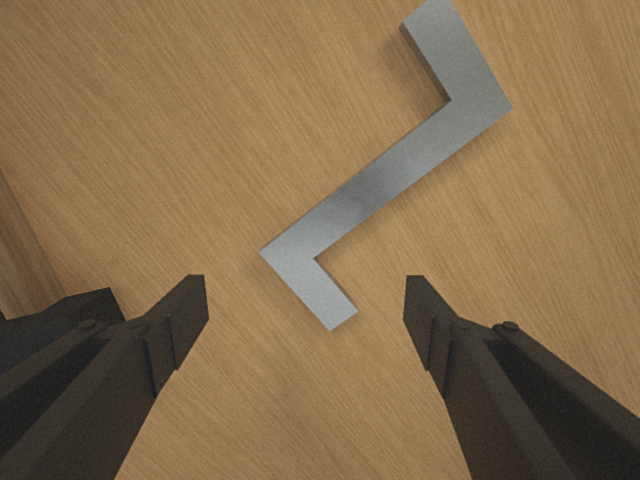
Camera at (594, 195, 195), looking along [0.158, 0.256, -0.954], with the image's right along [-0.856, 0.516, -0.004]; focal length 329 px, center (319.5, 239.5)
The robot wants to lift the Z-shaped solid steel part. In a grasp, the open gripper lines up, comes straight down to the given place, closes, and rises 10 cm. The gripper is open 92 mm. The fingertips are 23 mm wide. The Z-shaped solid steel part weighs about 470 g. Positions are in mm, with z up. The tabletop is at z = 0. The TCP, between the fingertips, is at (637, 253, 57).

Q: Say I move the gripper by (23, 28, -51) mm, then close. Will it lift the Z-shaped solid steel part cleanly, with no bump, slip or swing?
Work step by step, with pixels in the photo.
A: Open fingertips: (231, 310) and (373, 310)
Their height above the table: 6 mm
Way in: clear.
The fingers overlap it by 5 mm from their tips.
Width at the pads: 30 mm
Once gripped, the pads press on it about 15° from head-on.
Weight: about 470 g
Center of mass: (376, 183), 84 mm horizontally from the middle of where it's gripped
That's more twist than the pads can resist.
Answer: No

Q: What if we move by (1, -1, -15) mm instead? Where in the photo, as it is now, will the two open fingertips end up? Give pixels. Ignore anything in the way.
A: (213, 282) and (393, 283)

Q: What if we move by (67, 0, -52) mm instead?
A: (150, 308) and (292, 308)

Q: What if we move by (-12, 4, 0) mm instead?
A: (232, 291) and (430, 292)

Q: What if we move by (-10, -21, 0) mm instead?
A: (196, 250) and (403, 251)

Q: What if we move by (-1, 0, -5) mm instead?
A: (212, 291) and (403, 291)
